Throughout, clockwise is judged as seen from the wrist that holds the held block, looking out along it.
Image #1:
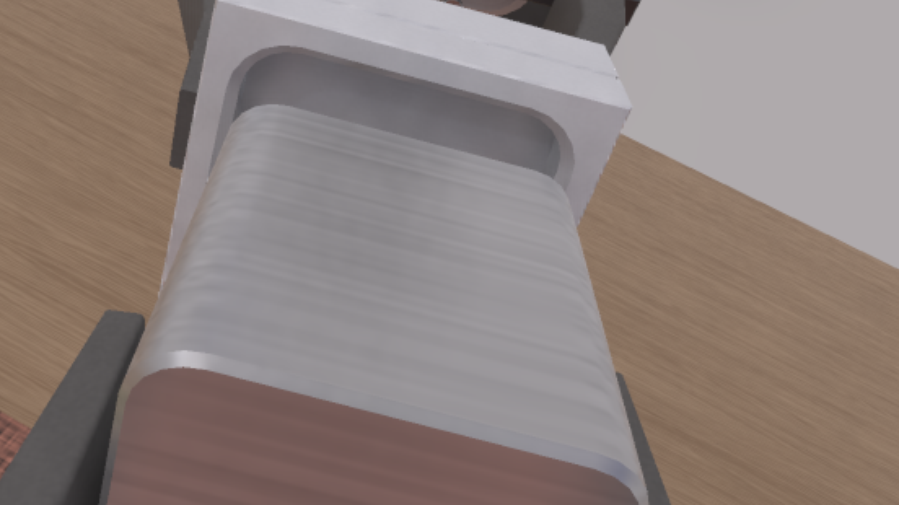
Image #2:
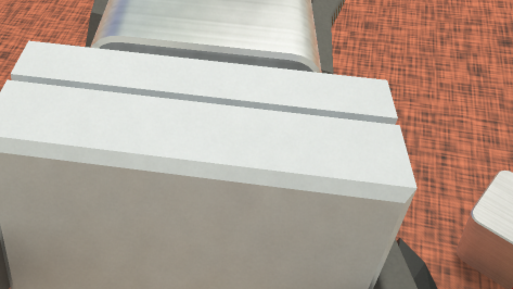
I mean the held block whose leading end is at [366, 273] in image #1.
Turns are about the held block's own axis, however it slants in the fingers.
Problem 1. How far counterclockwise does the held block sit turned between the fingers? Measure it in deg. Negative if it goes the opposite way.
-10
